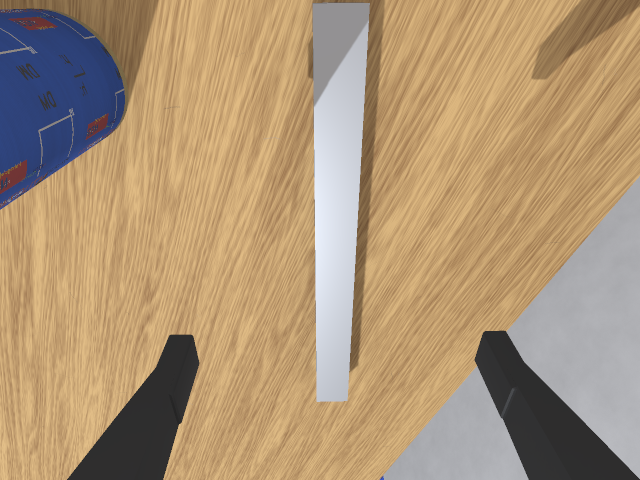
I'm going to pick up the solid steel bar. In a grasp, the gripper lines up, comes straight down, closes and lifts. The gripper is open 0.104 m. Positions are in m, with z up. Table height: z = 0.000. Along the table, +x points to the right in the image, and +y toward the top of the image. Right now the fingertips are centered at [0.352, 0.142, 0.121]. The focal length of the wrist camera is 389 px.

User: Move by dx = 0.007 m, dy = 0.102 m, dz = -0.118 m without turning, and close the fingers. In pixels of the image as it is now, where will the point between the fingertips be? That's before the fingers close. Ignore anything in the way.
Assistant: [342, 17]

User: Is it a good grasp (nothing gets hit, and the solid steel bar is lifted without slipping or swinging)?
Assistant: No.
